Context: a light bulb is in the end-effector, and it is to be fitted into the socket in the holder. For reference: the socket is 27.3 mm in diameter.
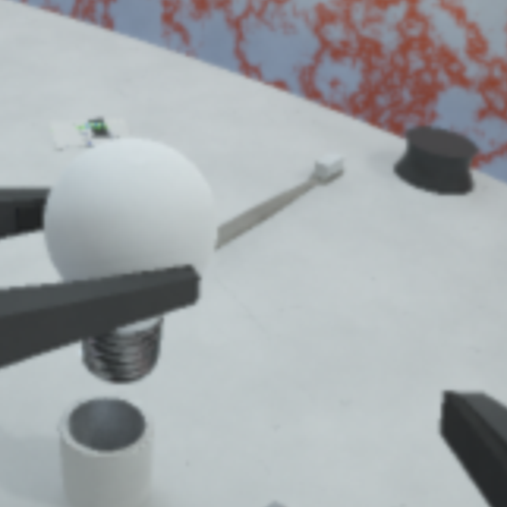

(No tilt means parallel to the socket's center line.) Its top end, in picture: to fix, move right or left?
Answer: left
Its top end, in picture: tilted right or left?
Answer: right
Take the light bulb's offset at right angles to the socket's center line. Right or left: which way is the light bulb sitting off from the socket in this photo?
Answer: right
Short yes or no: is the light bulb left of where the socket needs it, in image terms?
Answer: No
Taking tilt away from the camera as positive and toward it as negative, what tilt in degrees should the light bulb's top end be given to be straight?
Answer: +11°
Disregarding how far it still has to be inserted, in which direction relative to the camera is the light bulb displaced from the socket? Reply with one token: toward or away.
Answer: away
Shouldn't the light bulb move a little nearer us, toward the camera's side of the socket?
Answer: Yes
